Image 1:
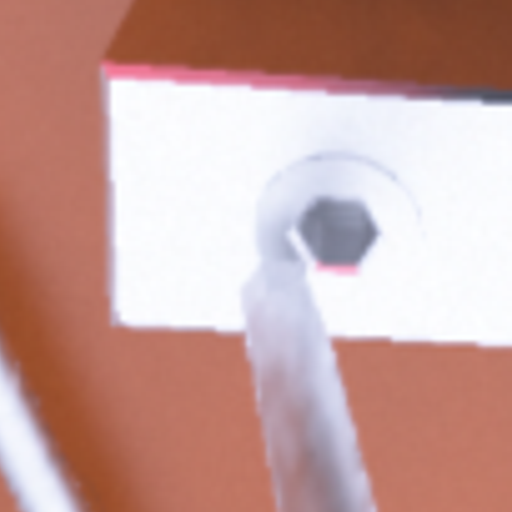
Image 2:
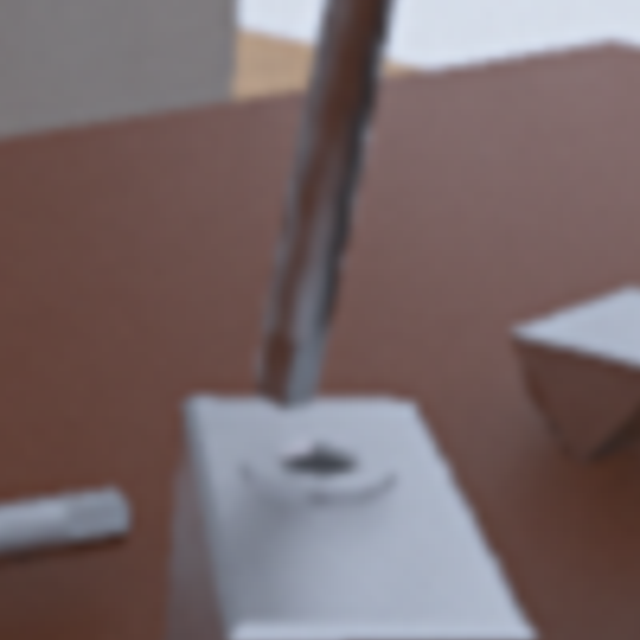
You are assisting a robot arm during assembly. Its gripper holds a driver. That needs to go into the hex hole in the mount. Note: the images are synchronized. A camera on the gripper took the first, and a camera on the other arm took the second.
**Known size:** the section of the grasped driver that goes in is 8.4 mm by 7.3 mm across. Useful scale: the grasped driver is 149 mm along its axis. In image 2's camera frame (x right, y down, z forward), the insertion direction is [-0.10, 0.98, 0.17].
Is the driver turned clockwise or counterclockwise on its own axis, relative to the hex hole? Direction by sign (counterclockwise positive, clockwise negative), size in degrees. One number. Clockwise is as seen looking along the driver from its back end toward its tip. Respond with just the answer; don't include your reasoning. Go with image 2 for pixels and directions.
-5
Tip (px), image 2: [283, 394]
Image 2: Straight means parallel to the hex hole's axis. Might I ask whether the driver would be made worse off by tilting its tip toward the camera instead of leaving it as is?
No
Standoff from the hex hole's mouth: 6 mm
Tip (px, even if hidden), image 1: [276, 290]
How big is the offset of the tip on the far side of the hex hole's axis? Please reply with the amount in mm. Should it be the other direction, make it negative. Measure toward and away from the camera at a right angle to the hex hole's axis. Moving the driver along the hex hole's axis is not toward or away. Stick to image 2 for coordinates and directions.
5
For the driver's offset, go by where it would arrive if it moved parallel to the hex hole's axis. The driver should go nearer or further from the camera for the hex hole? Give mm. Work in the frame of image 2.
Nearer, 5 mm.
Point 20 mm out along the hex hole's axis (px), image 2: [333, 302]
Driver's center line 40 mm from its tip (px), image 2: [340, 101]
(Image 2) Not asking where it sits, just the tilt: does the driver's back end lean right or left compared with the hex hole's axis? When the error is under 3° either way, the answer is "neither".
Right
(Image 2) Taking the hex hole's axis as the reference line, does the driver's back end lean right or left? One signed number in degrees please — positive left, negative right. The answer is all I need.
-5
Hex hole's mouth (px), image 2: [319, 459]
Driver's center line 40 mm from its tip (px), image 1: [314, 458]
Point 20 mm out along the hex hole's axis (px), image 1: [320, 318]
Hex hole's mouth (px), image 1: [337, 236]
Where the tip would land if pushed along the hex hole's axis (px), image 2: [279, 440]
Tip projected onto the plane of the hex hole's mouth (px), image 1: [282, 266]
